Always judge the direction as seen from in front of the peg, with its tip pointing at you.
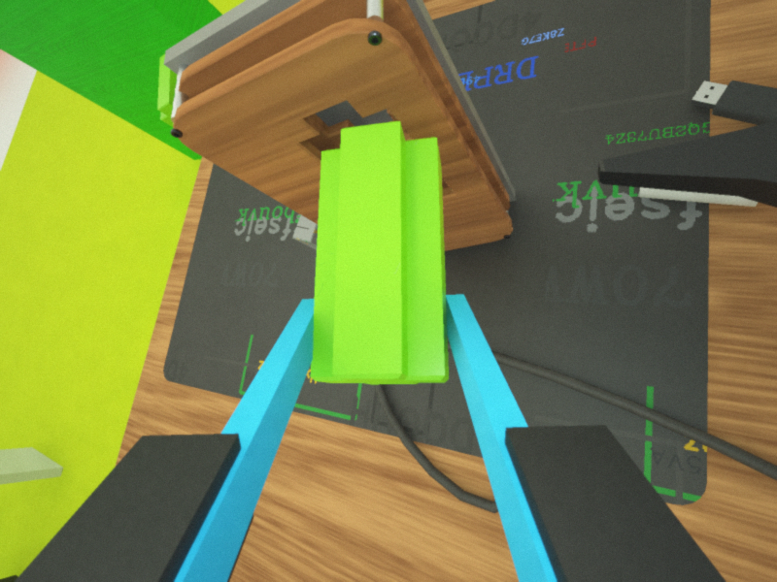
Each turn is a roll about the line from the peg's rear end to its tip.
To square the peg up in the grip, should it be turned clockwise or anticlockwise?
Anticlockwise
